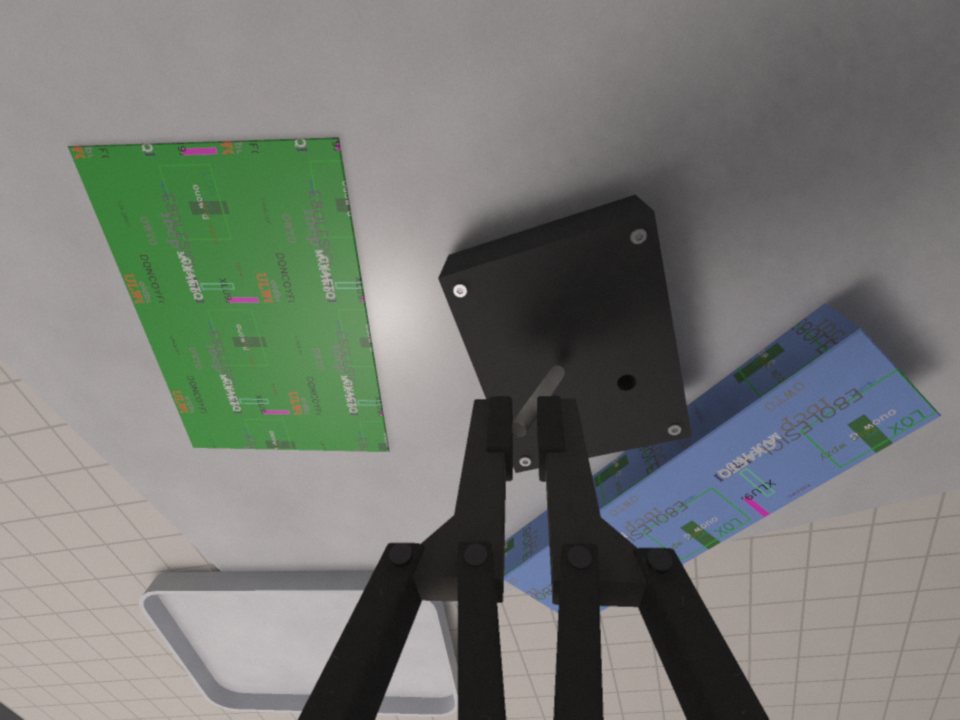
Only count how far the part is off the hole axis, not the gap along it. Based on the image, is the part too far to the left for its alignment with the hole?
Yes
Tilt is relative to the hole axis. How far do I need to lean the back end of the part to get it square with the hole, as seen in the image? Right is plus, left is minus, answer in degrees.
20°
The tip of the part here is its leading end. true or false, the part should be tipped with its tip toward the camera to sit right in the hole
true
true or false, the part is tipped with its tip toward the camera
false
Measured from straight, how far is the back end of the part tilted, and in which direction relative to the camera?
8°, toward the camera
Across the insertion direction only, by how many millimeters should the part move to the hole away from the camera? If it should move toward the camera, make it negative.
+13.4 mm
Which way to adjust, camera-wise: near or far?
Far.
